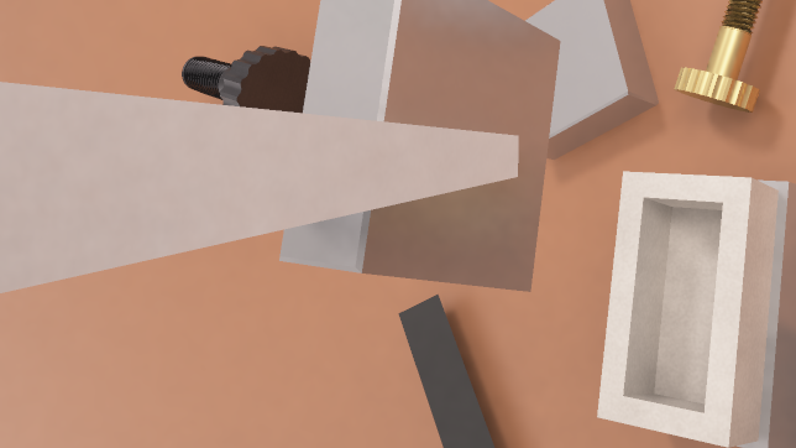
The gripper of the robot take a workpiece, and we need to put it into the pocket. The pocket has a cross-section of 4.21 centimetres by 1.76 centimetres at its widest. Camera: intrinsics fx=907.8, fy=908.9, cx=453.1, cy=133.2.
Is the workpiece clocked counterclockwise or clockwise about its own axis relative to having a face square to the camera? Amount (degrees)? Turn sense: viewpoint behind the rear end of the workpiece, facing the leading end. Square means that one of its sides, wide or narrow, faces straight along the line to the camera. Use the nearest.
Counterclockwise, 12 degrees
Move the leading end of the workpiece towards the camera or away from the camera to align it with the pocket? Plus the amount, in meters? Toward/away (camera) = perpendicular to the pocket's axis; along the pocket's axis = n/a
Towards, 0.0035 m
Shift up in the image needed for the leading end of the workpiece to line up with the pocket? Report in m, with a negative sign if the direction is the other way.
-0.0176
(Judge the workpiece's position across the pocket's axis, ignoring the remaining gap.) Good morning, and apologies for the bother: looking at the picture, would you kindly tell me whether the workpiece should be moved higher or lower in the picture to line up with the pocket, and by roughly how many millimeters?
Lower, by 17.6 mm
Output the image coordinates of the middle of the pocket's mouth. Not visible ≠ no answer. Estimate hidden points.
(672, 300)
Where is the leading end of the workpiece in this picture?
(509, 162)
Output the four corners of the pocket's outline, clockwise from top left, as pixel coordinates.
(643, 197), (723, 202), (704, 413), (623, 396)
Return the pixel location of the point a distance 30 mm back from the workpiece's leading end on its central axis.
(385, 123)
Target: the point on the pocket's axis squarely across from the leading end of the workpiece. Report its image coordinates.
(504, 279)
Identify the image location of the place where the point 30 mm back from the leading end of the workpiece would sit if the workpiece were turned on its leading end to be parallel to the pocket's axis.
(385, 123)
